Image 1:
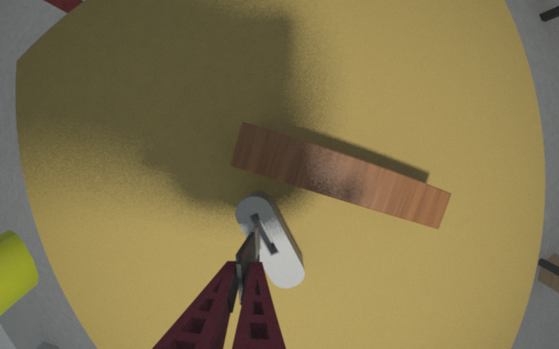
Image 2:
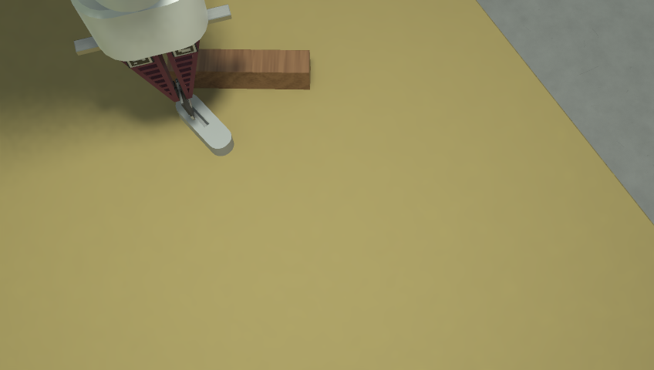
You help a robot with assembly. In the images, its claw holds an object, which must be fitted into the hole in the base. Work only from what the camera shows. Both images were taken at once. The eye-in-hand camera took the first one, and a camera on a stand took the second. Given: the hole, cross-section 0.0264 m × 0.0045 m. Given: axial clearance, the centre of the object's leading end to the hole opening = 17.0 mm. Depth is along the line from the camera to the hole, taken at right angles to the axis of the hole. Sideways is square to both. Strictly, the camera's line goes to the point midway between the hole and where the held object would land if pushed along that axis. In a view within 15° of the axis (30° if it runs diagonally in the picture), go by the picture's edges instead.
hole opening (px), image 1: [264, 234]
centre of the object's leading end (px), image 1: [257, 248]
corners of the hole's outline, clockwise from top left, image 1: [249, 216], [257, 213], [278, 252], [271, 255]
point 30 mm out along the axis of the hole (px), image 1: [259, 258]
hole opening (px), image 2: [197, 114]
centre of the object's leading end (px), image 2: [191, 107]
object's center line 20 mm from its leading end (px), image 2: [183, 97]
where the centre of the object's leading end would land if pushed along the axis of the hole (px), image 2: [194, 116]
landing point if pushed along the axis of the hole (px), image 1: [260, 236]
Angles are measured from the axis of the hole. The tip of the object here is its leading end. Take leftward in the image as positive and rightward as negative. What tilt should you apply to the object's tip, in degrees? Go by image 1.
6.0°
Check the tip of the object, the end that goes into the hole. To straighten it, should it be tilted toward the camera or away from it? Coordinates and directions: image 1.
Away from it
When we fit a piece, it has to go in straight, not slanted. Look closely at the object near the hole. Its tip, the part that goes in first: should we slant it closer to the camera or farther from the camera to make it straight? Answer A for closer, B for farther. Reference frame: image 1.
B
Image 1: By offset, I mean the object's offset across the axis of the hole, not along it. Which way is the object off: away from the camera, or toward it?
away
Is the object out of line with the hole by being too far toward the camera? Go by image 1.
No
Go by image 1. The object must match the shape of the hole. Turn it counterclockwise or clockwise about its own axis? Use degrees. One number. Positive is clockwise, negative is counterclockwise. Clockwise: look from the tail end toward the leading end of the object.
-26.3
